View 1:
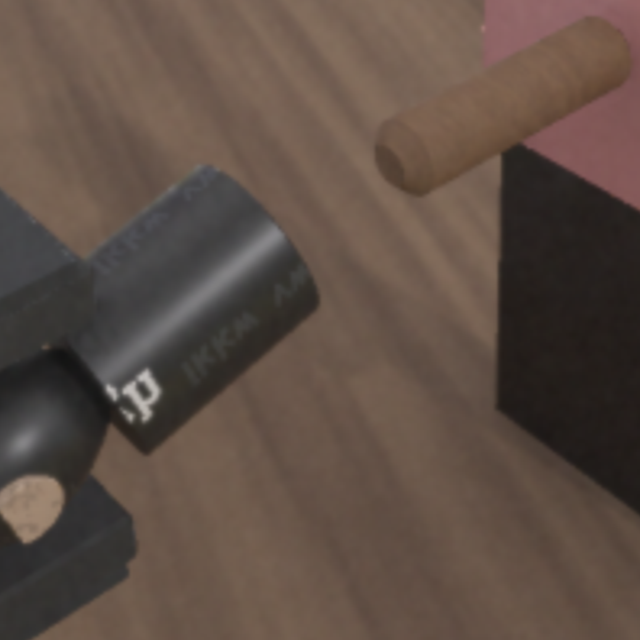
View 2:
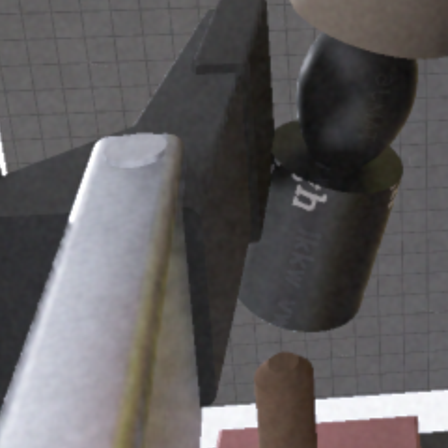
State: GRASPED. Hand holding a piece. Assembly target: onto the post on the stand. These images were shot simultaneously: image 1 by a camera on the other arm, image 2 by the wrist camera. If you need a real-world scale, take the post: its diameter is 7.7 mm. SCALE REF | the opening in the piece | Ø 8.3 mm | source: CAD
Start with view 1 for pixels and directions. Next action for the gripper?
Tilt the piece's tail end 11° toward the top of the picture and 13° to the near side, pivoting on its leading end. Move the piece 3.9 mm to the near side. Then slide it straight on.
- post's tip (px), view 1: (389, 166)
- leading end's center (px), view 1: (258, 236)
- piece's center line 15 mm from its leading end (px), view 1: (126, 346)
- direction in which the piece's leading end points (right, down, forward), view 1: [0.75, -0.59, 0.30]
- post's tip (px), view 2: (283, 362)
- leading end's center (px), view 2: (297, 288)
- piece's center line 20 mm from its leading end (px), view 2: (338, 149)
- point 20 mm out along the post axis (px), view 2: (274, 227)
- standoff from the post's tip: 13.0 mm
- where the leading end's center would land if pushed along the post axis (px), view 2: (302, 375)
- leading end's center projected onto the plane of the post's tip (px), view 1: (369, 176)
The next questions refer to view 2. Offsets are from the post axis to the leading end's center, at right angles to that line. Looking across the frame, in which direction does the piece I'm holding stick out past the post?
To the right.
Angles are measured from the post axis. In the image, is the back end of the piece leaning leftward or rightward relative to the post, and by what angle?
Rightward, 17°
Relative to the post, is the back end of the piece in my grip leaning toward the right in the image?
Yes
